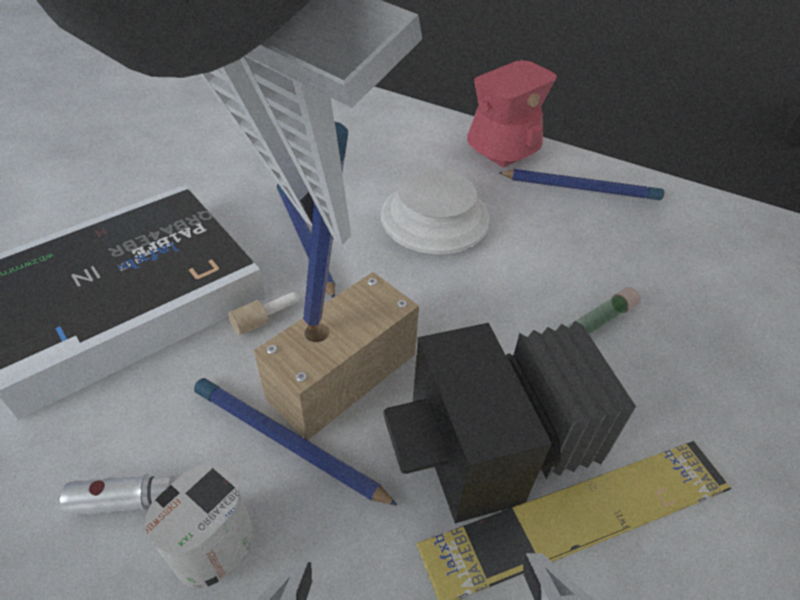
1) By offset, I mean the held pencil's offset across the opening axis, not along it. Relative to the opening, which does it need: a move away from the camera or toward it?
toward

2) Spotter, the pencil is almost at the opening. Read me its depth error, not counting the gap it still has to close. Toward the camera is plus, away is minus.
-1 mm

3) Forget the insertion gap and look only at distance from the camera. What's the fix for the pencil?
Move it toward the camera.

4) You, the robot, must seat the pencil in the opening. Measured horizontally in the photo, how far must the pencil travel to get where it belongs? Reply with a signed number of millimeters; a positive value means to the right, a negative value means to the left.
+2 mm

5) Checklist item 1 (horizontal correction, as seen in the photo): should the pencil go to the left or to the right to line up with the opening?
Right

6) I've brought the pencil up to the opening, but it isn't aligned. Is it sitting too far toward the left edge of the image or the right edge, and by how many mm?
The left edge, 2 mm

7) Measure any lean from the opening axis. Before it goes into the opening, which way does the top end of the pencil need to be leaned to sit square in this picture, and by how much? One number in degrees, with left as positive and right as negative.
7°

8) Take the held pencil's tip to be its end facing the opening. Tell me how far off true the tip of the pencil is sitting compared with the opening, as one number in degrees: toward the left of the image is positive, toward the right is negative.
7°

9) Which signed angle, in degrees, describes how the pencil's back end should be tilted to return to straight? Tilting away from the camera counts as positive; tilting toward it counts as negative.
+8°
